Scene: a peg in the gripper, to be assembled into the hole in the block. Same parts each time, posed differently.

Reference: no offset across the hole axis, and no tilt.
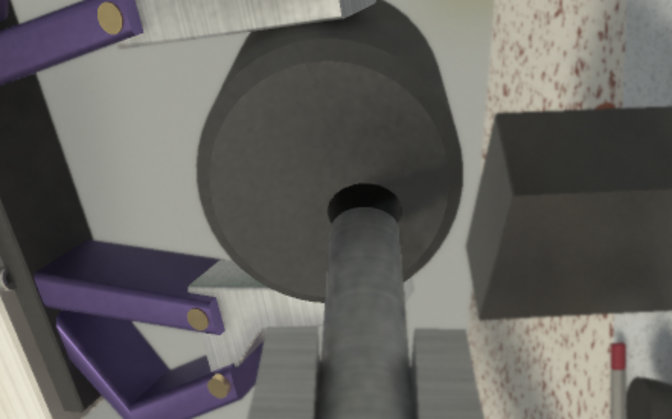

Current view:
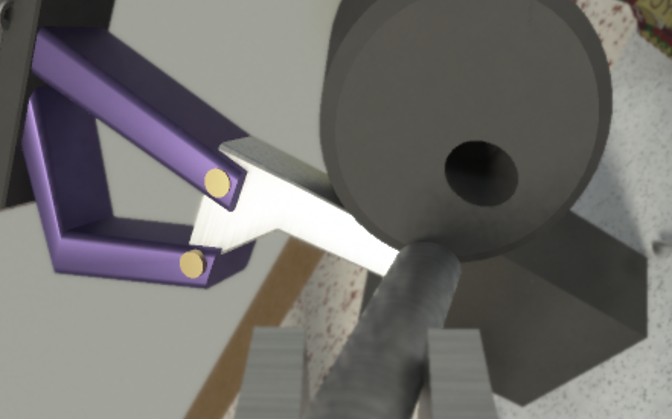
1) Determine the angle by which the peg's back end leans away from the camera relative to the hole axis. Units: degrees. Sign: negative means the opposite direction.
-11
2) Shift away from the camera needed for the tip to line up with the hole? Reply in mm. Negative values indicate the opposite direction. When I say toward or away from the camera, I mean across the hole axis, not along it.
-10.3
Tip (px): [427, 267]
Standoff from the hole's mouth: 3.4 mm
